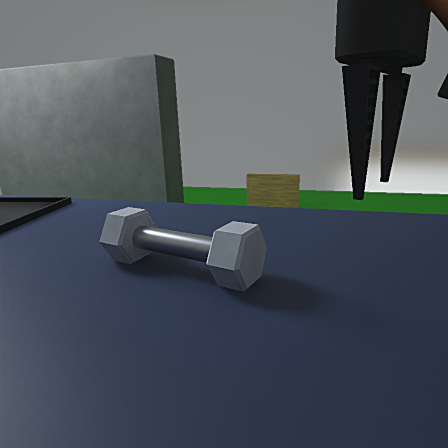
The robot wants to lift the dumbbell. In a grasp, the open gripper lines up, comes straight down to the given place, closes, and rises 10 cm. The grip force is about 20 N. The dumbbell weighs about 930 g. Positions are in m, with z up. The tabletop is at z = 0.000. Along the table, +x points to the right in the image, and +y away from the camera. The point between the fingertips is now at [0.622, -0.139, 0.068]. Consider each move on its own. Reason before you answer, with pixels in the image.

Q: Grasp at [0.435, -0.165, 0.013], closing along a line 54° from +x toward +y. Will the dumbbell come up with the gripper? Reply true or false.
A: Open fingertips: [149, 275] and [210, 245]
Their height above the table: 0.013 m
Way in: clear.
The fingers overlap it by 0.025 m from their tips.
Width at the pads: 0.024 m
Once gripped, the pads press on it head-on.
Weight: about 930 g
Center of mass: [178, 244], 0.007 m horizontally from the middle of where it's gripped
The pads can hold that.
Answer: true

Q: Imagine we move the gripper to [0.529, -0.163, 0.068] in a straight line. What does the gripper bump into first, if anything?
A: Path of the gripper's tip: [372, 189] to [281, 199]
Height above the table: 0.068 m to 0.068 m
Nothing is in the way.
Answer: Nothing
